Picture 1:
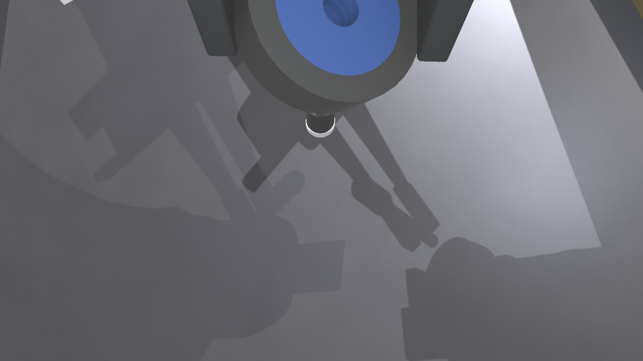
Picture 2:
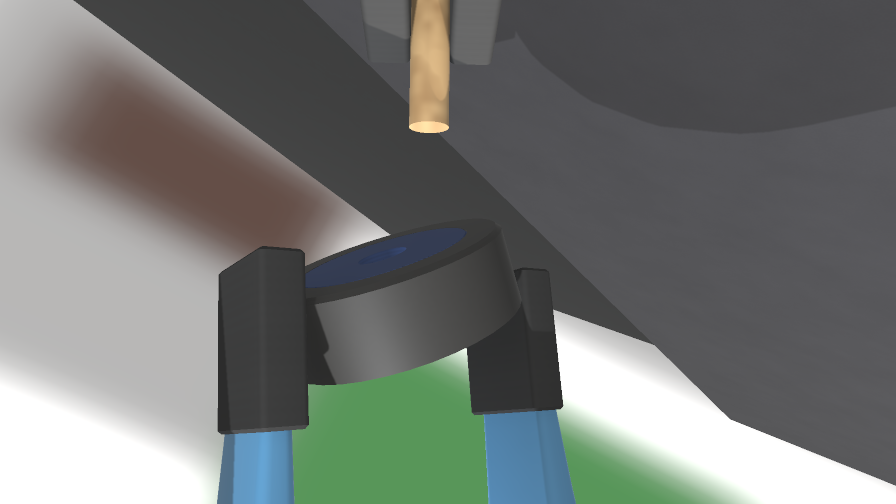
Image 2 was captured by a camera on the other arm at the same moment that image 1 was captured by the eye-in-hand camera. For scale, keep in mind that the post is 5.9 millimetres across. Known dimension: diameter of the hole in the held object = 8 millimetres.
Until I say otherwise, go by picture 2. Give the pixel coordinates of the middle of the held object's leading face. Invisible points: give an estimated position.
[382, 255]
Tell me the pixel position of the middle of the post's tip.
[428, 127]
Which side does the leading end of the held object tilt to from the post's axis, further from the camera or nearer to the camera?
nearer
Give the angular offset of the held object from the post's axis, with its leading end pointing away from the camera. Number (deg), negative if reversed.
-17
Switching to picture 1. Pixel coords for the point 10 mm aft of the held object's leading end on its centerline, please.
[335, 12]
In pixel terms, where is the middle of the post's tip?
[319, 19]
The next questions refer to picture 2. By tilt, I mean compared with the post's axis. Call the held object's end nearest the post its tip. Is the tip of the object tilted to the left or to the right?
The tip is tilted to the left.
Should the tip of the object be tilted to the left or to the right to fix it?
The tip should be tilted to the right.
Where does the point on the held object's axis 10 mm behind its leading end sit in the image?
[400, 313]
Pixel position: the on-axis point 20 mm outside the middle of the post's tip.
[427, 262]
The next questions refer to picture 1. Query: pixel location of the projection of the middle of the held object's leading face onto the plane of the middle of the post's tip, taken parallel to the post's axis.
[316, 63]
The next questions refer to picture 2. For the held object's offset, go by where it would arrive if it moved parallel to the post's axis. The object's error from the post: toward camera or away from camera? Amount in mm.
Away from camera, 10.3 mm.
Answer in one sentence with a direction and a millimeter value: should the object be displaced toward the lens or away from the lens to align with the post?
It should be displaced 10.3 mm toward the lens.
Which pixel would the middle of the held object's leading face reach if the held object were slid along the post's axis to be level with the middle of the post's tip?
[384, 144]
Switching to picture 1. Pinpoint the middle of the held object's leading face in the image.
[316, 29]
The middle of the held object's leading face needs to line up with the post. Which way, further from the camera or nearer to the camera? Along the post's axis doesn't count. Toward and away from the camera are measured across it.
further
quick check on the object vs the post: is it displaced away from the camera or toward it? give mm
toward the camera, 12.3 mm
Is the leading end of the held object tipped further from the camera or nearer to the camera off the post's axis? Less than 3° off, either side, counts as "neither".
further
